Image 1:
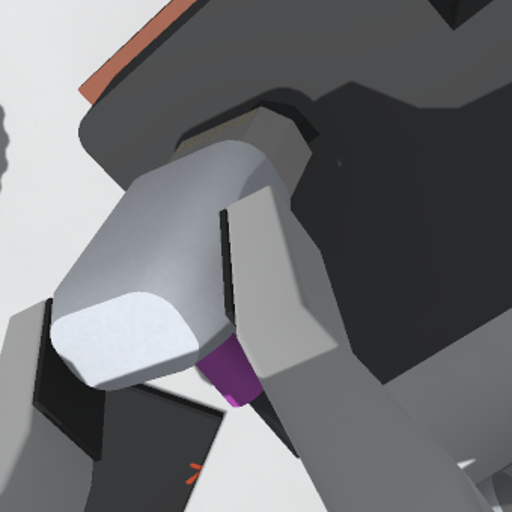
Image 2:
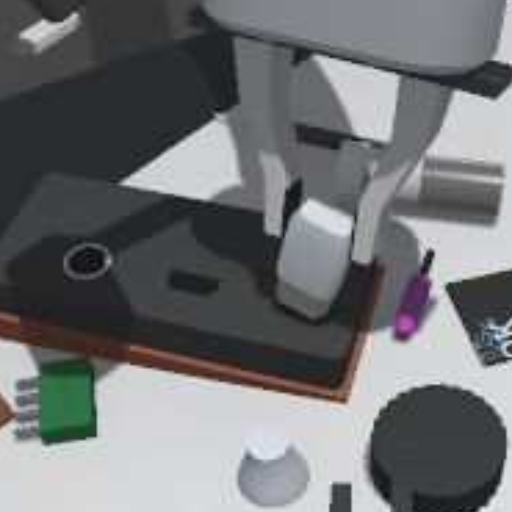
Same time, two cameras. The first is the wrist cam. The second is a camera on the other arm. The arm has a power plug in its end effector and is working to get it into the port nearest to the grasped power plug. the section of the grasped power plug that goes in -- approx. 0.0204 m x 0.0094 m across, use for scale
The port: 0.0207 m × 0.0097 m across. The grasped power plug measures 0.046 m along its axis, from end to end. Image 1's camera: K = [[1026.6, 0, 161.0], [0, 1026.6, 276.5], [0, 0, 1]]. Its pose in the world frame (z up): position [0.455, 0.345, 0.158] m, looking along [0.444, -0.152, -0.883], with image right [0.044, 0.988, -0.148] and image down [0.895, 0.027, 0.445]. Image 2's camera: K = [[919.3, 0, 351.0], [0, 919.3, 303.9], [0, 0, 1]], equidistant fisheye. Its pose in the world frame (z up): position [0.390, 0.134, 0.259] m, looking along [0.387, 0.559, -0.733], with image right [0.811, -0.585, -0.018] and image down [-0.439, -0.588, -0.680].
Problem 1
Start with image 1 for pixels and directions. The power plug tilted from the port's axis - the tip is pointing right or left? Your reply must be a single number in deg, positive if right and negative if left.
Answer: 6

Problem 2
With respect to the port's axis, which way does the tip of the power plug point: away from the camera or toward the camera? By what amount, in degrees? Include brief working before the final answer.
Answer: If it were straight, the power plug would be seen about 24° from end-on
It's seen about 34° from end-on
Its back end leans 34 - 24 = 10° away from the camera, so its tip points toward the camera
Final answer: toward, 10 degrees

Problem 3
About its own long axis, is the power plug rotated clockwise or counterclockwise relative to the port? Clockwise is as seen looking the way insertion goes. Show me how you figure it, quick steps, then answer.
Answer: Across its tip, its midline runs from (221, 123) to (253, 175)
Matched to the port, that would run from (216, 126) to (258, 173)
So it's rolled about 12° clockwise
Final answer: clockwise

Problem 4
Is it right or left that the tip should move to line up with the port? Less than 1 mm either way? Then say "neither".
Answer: right

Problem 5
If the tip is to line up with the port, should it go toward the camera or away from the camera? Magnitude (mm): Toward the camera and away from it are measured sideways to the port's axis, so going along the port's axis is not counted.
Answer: away, 2.2 mm

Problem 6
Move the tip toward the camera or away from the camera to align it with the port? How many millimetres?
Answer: away, 2.2 mm
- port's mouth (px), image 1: (247, 151)
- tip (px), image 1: (237, 150)
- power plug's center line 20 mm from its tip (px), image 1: (194, 222)
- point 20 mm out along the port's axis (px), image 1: (227, 208)
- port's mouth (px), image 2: (305, 307)
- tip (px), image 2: (300, 301)
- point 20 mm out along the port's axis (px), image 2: (306, 270)
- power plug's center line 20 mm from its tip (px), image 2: (312, 266)
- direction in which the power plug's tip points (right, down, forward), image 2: [-0.24, 0.61, 0.76]
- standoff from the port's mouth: 5.4 mm
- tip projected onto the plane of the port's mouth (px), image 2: (300, 311)
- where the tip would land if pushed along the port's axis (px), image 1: (242, 136)

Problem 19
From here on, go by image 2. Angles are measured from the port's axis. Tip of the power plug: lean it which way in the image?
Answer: Right

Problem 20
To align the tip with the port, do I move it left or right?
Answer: right

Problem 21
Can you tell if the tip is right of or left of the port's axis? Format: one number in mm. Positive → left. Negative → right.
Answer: 1.7
